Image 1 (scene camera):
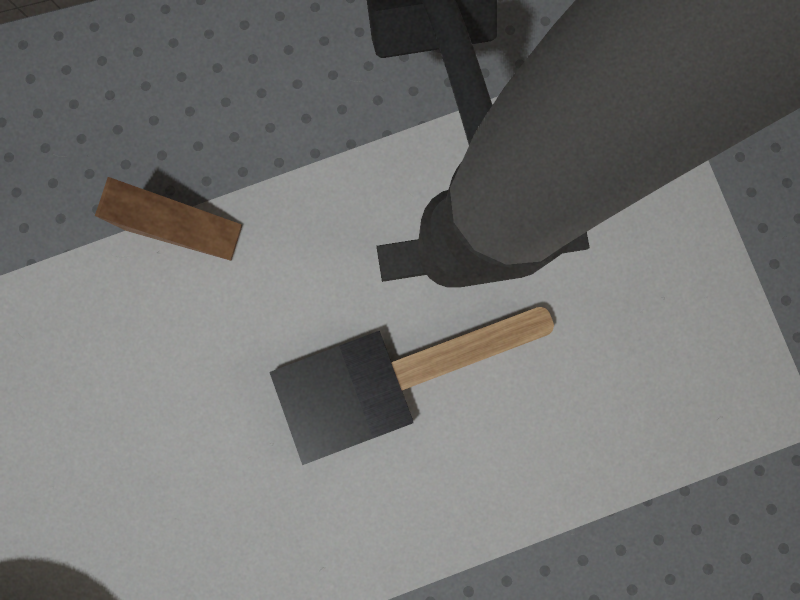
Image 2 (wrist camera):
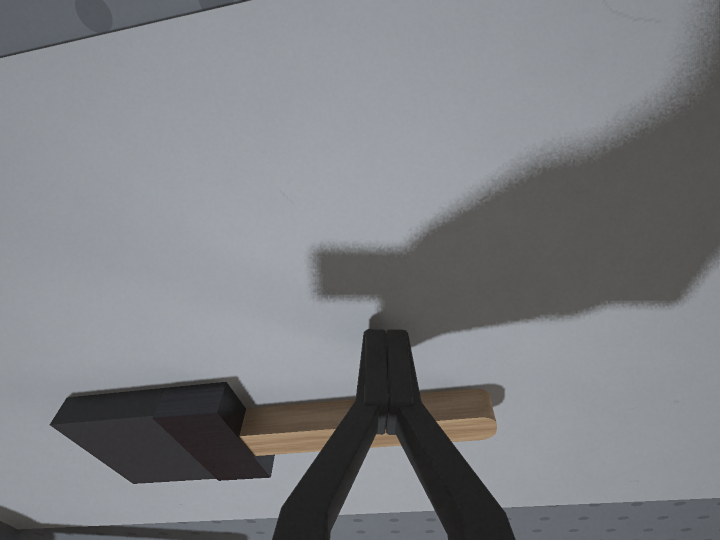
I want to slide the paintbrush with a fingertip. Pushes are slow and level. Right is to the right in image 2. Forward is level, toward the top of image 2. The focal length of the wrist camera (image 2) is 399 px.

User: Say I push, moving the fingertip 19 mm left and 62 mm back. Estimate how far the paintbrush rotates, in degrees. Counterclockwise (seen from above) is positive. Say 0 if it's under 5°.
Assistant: -19
